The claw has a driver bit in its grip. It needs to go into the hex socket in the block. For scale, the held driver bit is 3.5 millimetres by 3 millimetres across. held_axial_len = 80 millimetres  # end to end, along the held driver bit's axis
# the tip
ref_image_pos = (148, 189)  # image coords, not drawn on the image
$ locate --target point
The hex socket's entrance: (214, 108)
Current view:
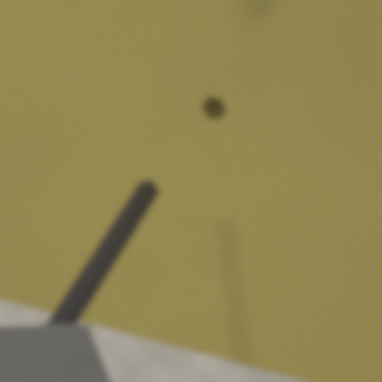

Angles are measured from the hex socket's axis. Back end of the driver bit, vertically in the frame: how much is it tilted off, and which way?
3.8°, down
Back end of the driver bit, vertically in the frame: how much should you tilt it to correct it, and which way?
3.8°, up
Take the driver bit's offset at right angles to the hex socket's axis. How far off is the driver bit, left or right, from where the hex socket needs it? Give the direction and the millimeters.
3.3 mm right
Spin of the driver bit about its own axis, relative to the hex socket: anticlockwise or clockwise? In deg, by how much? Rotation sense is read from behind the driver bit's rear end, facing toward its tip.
Hard to tell from this view: somewhere between 17.0 deg clockwise and 23.0 deg anticlockwise. I'd look again from closer, or from another side.
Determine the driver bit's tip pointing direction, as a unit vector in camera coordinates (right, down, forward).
[0.44, -0.39, 0.81]
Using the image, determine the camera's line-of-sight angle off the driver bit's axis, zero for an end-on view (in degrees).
33.7 deg
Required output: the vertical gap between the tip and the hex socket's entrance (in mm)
31.8 mm
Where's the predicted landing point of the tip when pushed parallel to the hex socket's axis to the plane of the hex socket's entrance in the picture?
(234, 112)
